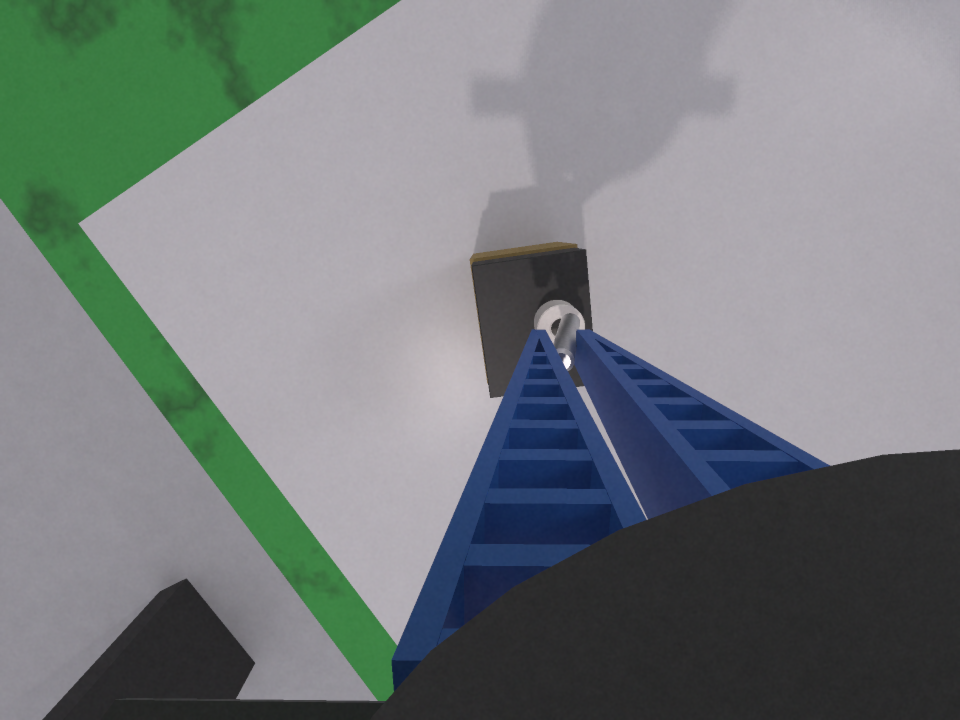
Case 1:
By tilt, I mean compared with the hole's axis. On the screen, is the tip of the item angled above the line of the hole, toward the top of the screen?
Yes

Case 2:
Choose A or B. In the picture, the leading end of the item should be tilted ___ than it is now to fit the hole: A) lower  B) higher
A

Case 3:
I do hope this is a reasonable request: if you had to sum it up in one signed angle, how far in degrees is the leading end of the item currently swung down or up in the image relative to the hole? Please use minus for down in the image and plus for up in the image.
+4°

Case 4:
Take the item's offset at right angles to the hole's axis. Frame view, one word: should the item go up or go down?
down

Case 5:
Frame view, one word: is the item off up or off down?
up

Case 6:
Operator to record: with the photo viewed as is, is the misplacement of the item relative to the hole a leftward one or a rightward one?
Rightward

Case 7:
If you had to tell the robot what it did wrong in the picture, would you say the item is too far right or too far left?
I'd say it's too far right.

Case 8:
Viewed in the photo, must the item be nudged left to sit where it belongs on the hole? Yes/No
Yes

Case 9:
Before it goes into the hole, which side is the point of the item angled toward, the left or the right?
It's angled toward the right.
